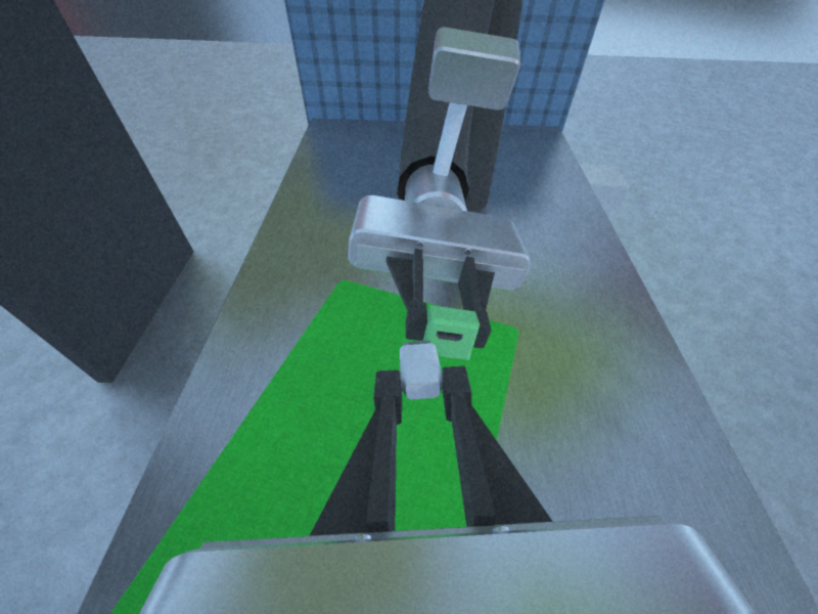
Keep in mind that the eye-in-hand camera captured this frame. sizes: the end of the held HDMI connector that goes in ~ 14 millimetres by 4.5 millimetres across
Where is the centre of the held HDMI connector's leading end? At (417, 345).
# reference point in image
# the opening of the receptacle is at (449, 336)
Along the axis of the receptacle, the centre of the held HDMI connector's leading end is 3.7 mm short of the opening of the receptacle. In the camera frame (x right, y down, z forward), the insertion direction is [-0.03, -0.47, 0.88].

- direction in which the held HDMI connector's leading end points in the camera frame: [-0.05, -0.32, 0.94]
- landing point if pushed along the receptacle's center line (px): (416, 341)
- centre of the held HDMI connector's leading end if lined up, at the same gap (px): (450, 340)
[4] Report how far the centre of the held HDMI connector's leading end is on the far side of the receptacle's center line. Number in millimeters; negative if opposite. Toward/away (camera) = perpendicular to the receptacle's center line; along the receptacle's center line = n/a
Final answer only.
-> +0.6
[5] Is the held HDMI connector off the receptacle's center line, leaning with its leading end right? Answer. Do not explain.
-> no
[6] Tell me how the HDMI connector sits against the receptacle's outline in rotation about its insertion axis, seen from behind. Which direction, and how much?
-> Counterclockwise, 13 degrees
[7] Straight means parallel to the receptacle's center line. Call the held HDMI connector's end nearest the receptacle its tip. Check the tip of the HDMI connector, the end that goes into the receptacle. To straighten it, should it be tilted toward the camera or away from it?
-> Toward the camera
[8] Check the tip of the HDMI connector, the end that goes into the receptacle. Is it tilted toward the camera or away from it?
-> Away from it
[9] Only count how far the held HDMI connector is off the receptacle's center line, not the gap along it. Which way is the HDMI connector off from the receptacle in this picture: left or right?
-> left
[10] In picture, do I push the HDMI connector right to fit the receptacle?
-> Yes
